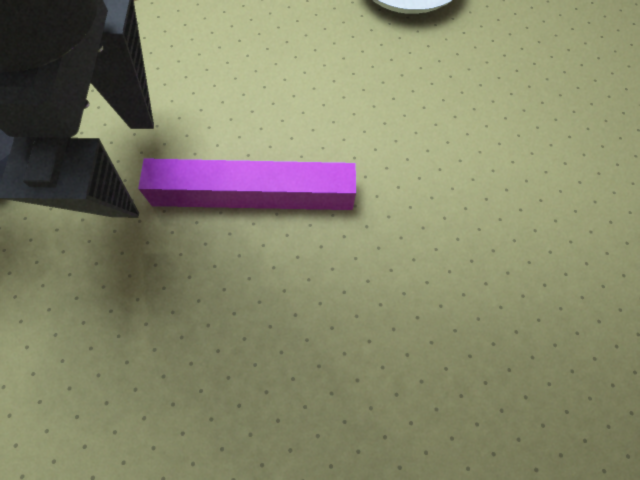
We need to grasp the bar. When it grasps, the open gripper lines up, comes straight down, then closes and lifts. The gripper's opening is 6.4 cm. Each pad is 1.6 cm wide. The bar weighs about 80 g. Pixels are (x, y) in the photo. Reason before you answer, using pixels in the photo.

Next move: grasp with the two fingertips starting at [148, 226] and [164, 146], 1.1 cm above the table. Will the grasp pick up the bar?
Way in: clear.
The fingers overlap it by 1.5 cm from their tips.
Width at the pads: 2.2 cm
Once gripped, the pads press on it head-on.
Weight: about 80 g
Center of mass: [251, 185], 6.8 cm horizontally from the middle of where it's gripped
The pads can hold that.
Answer: Yes
